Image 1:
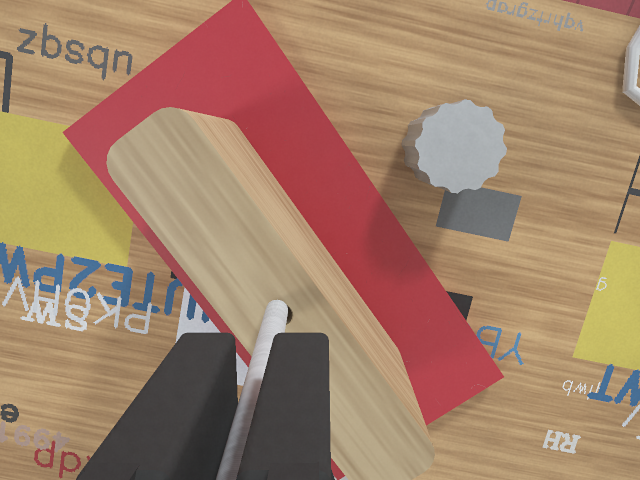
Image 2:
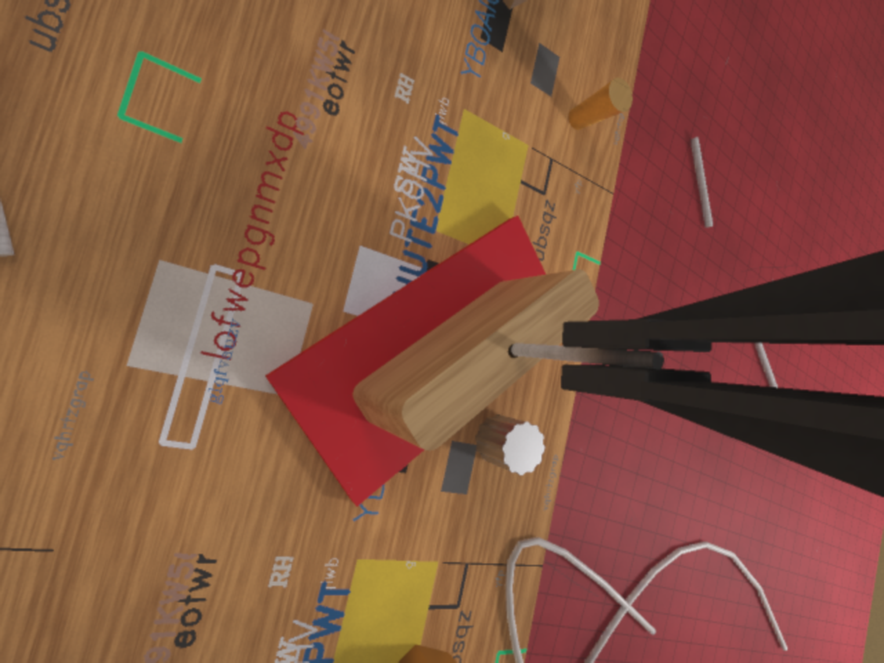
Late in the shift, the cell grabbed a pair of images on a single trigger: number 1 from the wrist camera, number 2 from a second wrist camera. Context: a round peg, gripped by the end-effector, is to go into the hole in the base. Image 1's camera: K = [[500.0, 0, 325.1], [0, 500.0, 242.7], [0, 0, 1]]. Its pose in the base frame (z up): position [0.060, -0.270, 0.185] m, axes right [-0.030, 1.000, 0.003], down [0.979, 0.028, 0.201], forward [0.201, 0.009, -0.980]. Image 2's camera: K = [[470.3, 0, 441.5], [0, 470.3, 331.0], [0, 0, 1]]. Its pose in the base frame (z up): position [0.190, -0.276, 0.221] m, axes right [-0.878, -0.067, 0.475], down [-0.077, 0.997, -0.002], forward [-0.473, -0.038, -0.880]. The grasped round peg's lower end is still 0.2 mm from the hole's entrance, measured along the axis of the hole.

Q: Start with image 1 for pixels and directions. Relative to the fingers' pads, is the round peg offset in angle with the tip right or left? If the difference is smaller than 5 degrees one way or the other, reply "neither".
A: neither
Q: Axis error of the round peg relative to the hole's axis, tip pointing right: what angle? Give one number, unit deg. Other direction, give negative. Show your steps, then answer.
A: Tip at x=276, y=310
30 mm back along its center line: x=260, y=384
If it were straight, that would be at x=256, y=384
The difference has a component of 3.7 px right
At about 7.48 px/mm, that's 3.7 / 7.48 = 0.5 mm
Its tail end leans asin(0.5 / 30) = 1° that way, so its tip points left
So: -1
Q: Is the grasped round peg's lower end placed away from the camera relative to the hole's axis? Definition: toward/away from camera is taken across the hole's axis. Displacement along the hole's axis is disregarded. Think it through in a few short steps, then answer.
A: Image 1: tip at x=276, y=310, hole at x=280, y=315
Image 2: tip at x=516, y=349, hole at x=513, y=351
Let g be the gap along the axis, d the offset away from image 1's camera, and s the offset to the right in image 1
s ≈ -0.9 mm
In image 1 it looks -0.8 mm out along the axis: 0.35 g + 0.94 d + 0.01 s = -0.8
In image 2 it looks 1.0 mm out along the axis: 0.6 g - 0.77 d - 0.19 s = 1.0
Solving: g = 0.2 mm, d = -0.9 mm
So: no
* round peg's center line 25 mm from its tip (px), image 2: x=569, y=353
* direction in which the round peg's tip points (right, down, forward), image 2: [-0.47, -0.02, 0.88]
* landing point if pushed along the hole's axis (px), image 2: x=516, y=349
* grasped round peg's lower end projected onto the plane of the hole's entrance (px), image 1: x=277, y=310
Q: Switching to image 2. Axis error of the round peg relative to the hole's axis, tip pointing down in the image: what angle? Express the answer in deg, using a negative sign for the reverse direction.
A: -1
